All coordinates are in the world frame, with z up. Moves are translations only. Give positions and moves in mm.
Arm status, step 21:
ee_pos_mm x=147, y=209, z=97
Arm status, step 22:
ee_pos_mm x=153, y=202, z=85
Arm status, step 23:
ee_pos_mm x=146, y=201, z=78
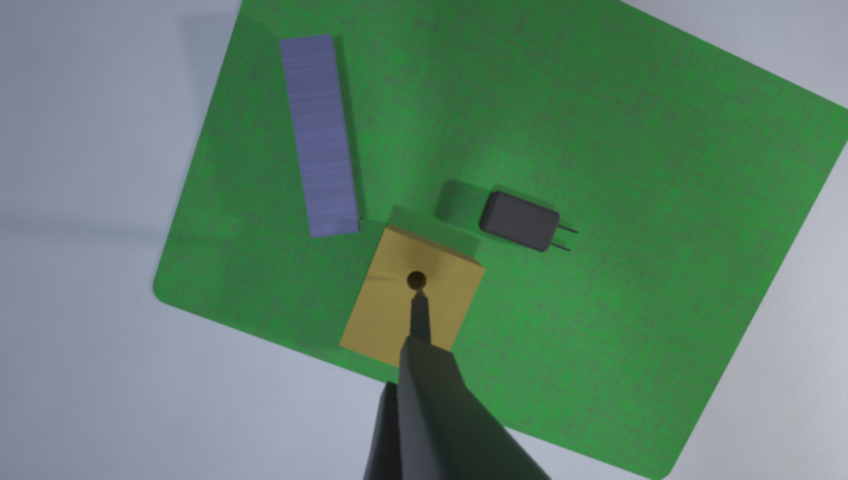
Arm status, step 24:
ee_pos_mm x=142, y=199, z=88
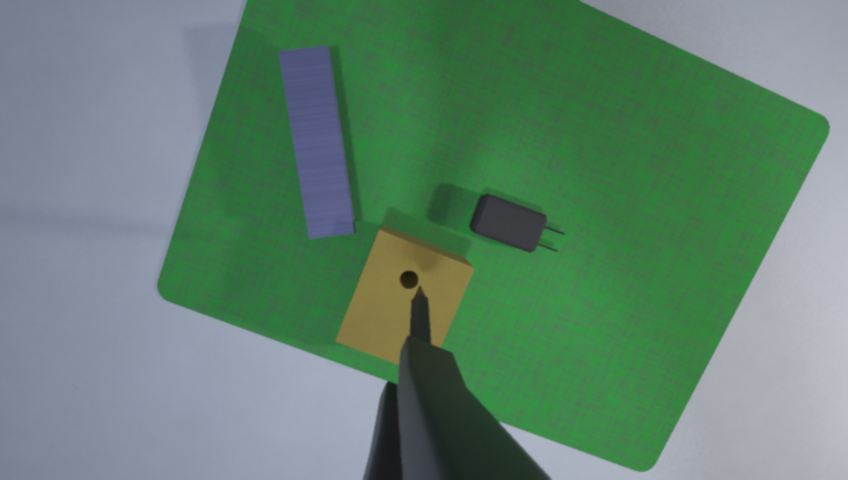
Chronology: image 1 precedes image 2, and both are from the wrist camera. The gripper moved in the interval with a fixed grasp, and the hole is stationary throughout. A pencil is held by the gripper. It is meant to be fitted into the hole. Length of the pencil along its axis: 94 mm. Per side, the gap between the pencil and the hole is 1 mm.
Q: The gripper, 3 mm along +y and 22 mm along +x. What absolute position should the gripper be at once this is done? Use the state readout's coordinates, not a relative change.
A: x=164, y=202, z=88
